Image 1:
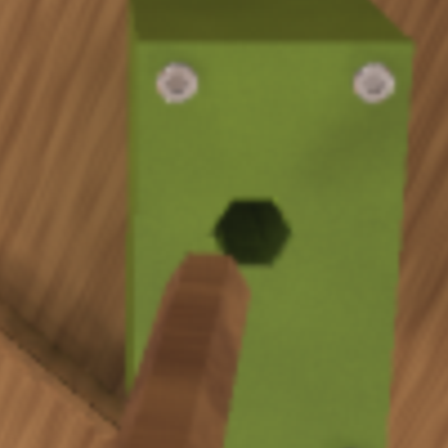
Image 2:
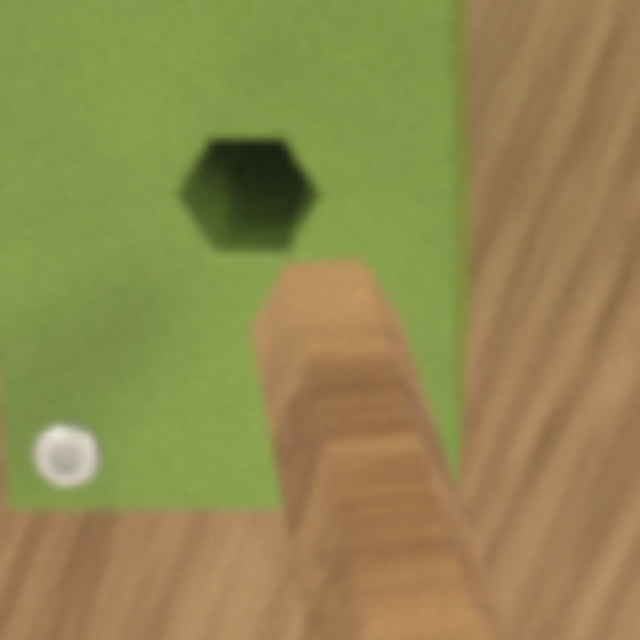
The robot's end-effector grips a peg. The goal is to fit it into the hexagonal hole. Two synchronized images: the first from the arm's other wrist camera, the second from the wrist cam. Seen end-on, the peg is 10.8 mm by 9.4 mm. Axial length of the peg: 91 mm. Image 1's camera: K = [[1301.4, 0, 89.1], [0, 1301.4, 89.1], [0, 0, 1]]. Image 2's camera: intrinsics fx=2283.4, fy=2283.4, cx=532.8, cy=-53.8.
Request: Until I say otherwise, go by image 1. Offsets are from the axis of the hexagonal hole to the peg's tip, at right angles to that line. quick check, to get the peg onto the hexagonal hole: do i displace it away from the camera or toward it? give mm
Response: away from the camera, 3 mm
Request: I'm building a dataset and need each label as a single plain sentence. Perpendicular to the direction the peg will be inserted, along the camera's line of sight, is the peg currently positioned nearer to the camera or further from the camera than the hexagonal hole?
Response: It is positioned nearer to the camera.
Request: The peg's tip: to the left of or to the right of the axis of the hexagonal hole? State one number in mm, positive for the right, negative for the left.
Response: -7
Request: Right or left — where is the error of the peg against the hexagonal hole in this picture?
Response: Left
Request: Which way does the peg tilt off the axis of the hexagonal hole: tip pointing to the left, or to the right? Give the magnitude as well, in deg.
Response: 11 degrees right
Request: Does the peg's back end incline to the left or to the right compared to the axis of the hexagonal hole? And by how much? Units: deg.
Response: 11 degrees left
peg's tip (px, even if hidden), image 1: x=208, y=286
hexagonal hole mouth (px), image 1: x=252, y=233
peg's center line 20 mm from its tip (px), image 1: x=190, y=359
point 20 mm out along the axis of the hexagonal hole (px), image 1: x=270, y=292
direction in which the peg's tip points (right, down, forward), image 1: [0.19, -0.27, 0.94]
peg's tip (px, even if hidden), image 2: x=324, y=318
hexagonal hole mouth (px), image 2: x=248, y=198
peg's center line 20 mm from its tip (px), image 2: x=357, y=446
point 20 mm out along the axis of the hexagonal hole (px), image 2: x=215, y=300
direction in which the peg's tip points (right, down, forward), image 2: [-0.19, -0.26, 0.95]
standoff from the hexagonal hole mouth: 21 mm
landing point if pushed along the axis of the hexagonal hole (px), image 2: x=347, y=211
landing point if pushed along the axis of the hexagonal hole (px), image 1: x=196, y=226
